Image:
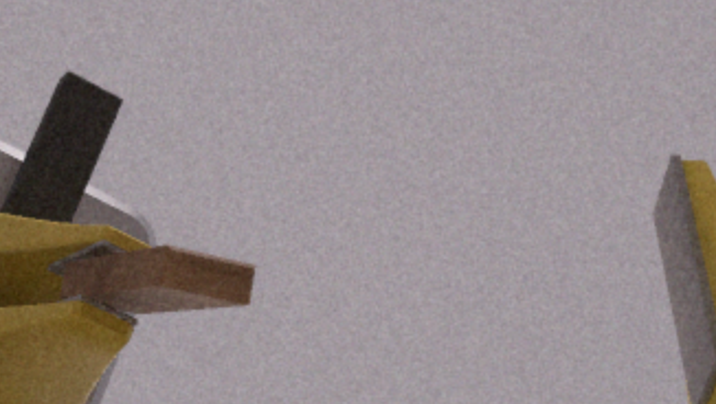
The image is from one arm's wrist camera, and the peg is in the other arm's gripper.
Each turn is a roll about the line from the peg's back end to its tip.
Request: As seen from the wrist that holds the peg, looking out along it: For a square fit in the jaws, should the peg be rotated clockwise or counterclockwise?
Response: counterclockwise
